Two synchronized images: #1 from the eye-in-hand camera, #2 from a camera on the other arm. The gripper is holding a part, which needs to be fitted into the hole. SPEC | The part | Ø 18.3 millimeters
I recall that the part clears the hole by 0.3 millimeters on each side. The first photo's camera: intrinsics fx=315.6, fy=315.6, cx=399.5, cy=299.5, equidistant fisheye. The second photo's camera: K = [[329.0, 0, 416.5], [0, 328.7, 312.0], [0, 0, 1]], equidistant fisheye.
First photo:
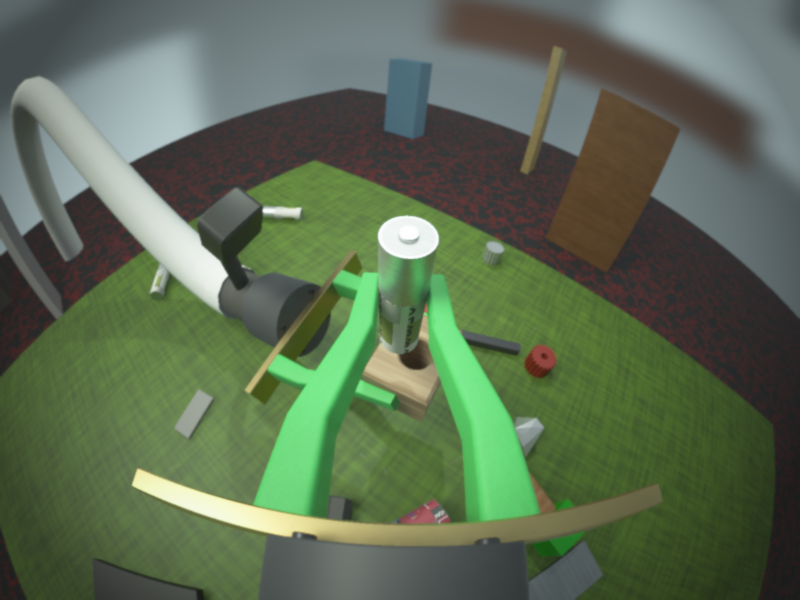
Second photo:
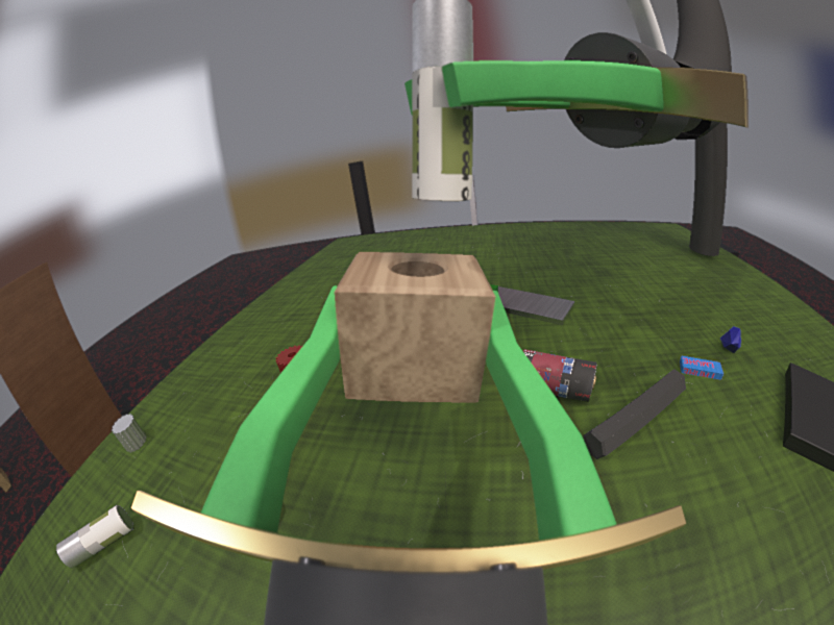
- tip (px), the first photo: [399, 336]
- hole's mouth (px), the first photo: [416, 353]
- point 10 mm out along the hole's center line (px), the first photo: [417, 345]
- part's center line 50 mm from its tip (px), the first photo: [405, 267]
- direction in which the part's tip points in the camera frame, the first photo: [-0.05, 0.56, 0.83]
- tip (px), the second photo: [441, 198]
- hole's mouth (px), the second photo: [417, 266]
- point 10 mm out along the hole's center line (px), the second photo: [418, 238]
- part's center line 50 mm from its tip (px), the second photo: [442, 45]
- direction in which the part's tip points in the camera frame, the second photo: [0.00, 0.91, 0.42]
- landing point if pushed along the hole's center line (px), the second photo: [437, 273]
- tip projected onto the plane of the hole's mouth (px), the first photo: [398, 357]

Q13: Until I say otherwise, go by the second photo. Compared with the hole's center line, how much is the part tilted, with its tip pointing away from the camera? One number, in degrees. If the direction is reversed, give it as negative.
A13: -1.7

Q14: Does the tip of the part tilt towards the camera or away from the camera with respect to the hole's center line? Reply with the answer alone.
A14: towards

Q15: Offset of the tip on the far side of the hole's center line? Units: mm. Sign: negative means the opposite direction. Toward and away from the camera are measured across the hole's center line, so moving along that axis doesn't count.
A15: -7.0

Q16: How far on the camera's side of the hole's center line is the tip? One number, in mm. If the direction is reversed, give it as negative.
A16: 7.0

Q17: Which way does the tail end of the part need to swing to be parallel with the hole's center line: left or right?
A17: right

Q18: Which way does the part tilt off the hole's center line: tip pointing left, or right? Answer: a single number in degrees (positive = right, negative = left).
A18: 1.7

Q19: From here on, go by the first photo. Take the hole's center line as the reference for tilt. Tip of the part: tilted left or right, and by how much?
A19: Left by 2.3°
